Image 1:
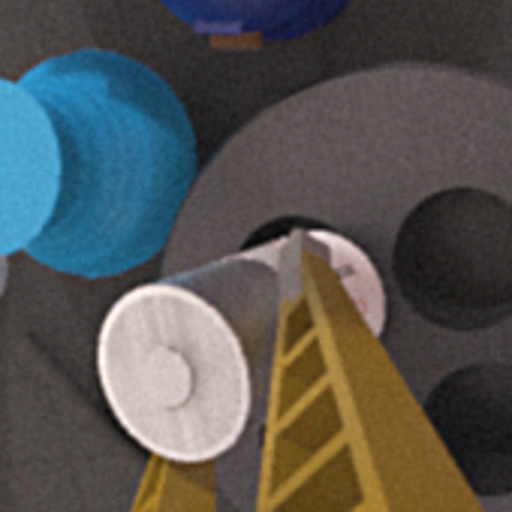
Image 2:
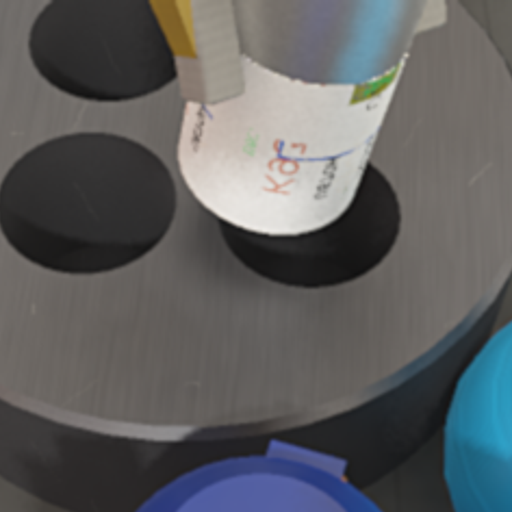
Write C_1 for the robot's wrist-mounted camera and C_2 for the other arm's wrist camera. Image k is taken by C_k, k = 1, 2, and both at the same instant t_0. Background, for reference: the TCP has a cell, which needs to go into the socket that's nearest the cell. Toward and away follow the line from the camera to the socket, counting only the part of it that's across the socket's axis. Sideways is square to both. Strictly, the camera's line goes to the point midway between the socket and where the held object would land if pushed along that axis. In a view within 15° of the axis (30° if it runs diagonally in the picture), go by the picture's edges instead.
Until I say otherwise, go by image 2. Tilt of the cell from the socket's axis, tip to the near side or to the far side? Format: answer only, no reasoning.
near side

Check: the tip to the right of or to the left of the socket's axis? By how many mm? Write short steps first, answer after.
Tip at (268, 164), socket at (309, 213)
Gap along the axis ≈ 8.3 mm
Pushed straight in, it lands at (266, 194)
Its miss has a component of 43.8 px left
Scale that way ≈ 5.34 px/mm
Offset = 43.8 / 5.34 = 8.2 mm
Answer: 8.2 mm left

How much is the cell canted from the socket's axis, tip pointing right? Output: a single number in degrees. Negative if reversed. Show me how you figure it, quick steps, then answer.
Tip at (268, 164)
30 mm back along its center line: (306, 28)
If it were straight, that would be at (274, 30)
The difference has a component of 31.7 px right
At about 6.28 px/mm, that's 31.7 / 6.28 = 5.0 mm
Its back end leans asin(5.0 / 30) = 10° that way, so its tip points left
Answer: -10

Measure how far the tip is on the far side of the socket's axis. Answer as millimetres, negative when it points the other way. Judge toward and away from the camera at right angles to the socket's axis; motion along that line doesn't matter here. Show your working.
Image 2: tip at (268, 164), socket at (309, 213)
Image 1: tip at (320, 300), socket at (296, 284)
Let g be the gap along the axis, d the offset away from image 2's camera, and s the offset to the right in image 2
s ≈ -8.2 mm
In image 2 it looks 8.1 mm out along the axis: 0.65 g + 0.76 d + 0.02 s = 8.1
In image 1 it looks 5.9 mm across the axis (down is positive): 0.96 d - 0.27 s = 5.9
Solving: g = 8.2 mm, d = 3.8 mm
Answer: 3.8

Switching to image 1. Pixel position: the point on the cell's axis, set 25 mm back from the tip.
(268, 326)

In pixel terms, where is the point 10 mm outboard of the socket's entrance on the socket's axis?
(282, 290)

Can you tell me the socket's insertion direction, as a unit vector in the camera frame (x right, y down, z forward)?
[0.36, -0.07, 0.93]

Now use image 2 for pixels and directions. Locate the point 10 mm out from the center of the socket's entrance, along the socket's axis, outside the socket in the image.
(312, 176)

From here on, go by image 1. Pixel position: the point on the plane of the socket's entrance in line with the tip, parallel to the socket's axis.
(329, 295)
